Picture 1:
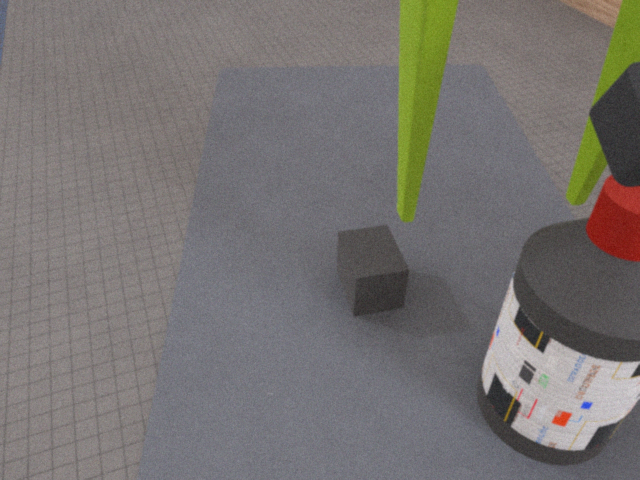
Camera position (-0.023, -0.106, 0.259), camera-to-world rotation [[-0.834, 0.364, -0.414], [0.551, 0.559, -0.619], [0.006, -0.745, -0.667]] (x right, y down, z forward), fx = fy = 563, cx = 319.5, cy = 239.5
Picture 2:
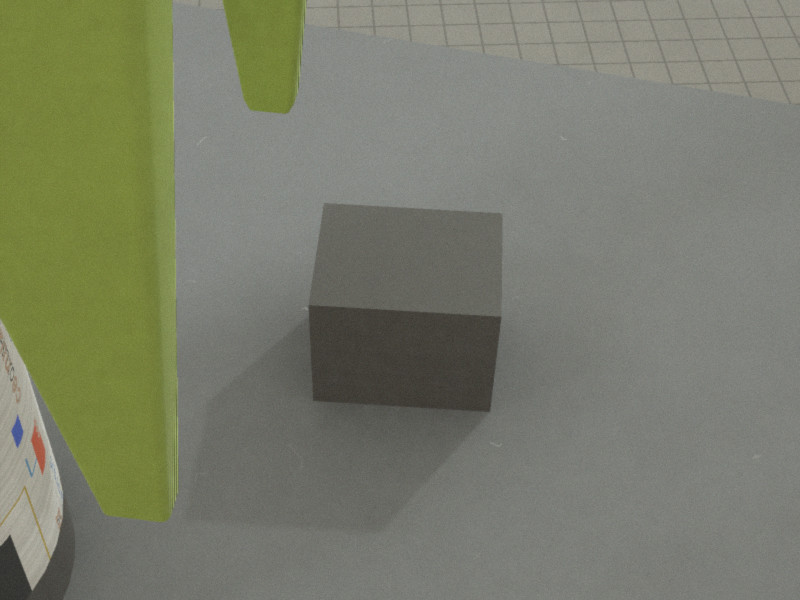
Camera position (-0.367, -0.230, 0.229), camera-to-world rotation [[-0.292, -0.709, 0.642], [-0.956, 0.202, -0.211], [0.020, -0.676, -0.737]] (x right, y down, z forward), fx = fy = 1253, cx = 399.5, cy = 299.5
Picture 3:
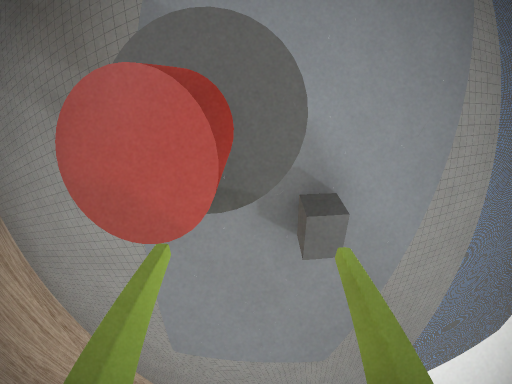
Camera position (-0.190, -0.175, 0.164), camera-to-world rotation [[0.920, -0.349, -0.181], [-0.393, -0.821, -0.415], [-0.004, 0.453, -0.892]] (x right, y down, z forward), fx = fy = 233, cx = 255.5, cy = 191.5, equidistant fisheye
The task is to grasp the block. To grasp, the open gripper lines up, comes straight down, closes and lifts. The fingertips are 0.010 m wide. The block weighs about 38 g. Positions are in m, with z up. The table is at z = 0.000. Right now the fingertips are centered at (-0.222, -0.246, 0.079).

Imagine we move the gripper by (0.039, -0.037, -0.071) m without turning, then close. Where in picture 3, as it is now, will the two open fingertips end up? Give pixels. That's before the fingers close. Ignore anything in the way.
(264, 210) and (364, 211)

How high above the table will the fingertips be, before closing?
0.008 m

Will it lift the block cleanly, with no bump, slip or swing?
Yes.

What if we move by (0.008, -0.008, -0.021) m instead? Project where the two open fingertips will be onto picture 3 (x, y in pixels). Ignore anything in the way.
(198, 232) and (341, 233)
